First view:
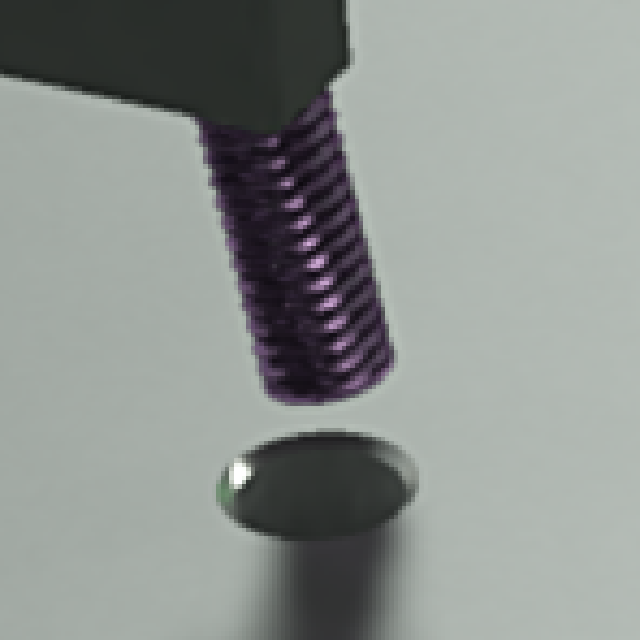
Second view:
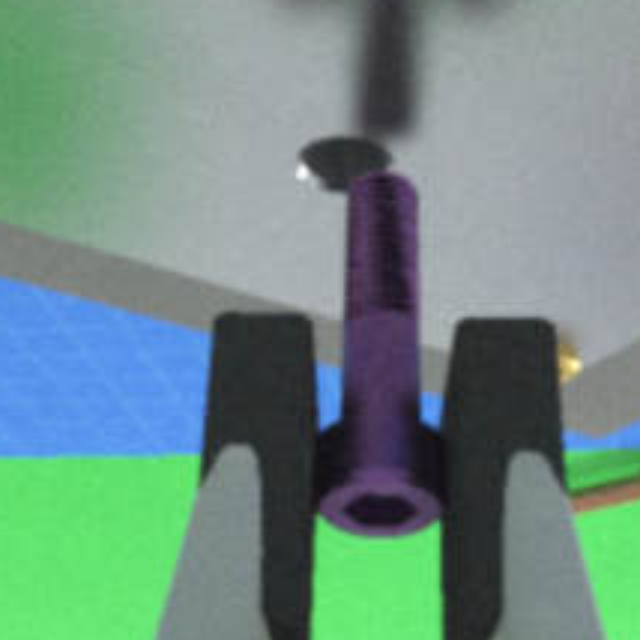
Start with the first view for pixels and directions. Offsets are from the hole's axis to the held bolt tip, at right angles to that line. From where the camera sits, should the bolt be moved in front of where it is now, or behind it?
in front
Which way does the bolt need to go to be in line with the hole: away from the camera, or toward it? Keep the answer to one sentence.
It needs to go toward the camera.
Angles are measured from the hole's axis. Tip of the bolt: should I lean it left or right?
Left.
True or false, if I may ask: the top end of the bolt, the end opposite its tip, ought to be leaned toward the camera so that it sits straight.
True
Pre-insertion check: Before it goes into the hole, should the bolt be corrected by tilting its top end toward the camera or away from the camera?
Its top end should be tilted 6° toward the camera.
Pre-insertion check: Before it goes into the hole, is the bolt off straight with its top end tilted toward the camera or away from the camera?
Its top end is tilted 6° away from the camera.
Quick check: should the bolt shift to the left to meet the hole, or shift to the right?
It should shift to the left.
